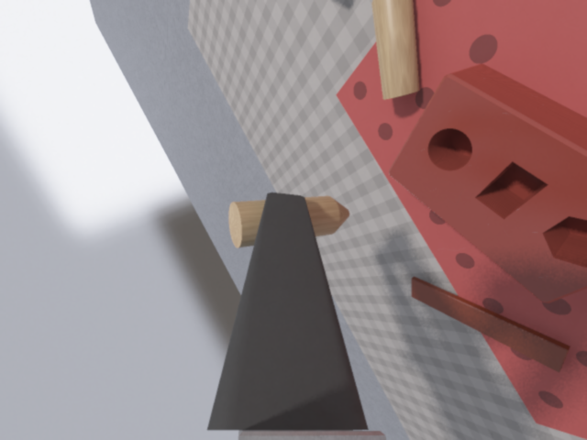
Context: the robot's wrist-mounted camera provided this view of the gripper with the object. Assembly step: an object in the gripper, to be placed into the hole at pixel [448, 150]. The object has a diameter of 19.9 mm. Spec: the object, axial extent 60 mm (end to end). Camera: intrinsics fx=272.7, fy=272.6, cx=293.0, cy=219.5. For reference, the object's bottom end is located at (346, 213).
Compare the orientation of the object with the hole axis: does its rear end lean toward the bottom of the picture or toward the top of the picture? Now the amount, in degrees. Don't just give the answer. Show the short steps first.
Leading end at (346, 213)
50 mm back along its center line: (257, 222)
If it were straight, that would be at (269, 258)
The difference has a component of 36.9 px toward the top of the picture
At about 2.24 px/mm, that's 36.9 / 2.24 = 16.5 mm
Its rear end leans asin(16.5 / 50) = 19° that way, so its leading end points toward the bottom of the picture
Final answer: 19 deg up
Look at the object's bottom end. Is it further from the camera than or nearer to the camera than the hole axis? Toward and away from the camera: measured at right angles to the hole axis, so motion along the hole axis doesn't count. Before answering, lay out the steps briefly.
Leading end at (346, 213), hole at (448, 150)
Gap along the axis ≈ 42.1 mm
Pushed straight in, it lands at (394, 185)
Its miss has a component of 63.7 px further from the camera
Scale that way ≈ 1.66 px/mm
Offset = 63.7 / 1.66 = 38.4 mm
Final answer: further
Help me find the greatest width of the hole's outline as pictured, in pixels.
44
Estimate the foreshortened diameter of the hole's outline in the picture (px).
42
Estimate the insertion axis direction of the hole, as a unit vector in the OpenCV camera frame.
[0.78, -0.41, 0.47]
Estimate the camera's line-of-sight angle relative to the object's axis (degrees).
52
